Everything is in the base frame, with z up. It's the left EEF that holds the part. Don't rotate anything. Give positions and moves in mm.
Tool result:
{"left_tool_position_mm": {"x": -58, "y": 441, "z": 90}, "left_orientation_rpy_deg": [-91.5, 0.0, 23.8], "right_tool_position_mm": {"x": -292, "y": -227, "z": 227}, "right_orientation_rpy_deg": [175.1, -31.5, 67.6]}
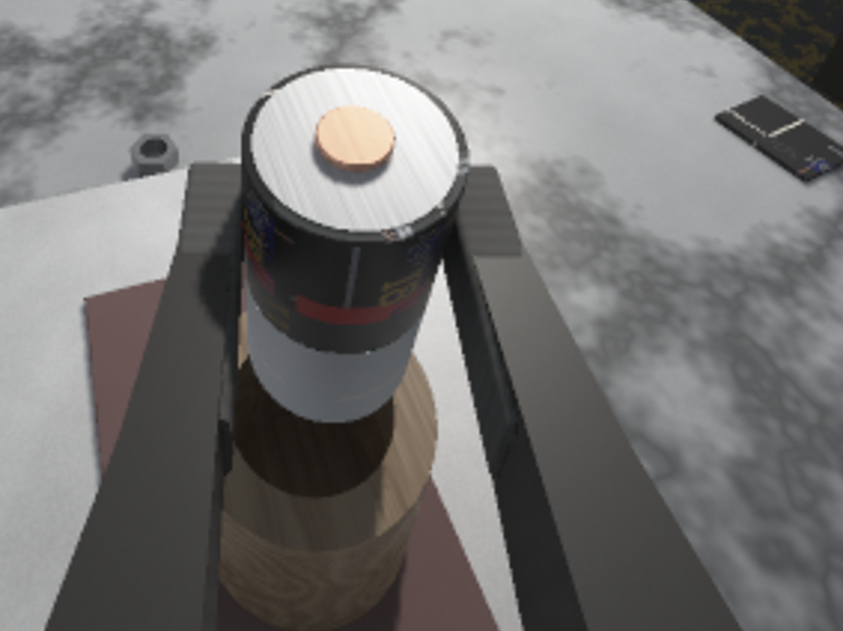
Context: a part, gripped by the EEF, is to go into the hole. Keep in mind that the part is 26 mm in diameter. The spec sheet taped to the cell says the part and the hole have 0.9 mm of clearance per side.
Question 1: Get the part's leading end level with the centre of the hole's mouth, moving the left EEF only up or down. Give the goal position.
{"x": -58, "y": 441, "z": 77}
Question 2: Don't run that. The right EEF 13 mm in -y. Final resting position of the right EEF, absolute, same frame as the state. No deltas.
{"x": -292, "y": -240, "z": 227}
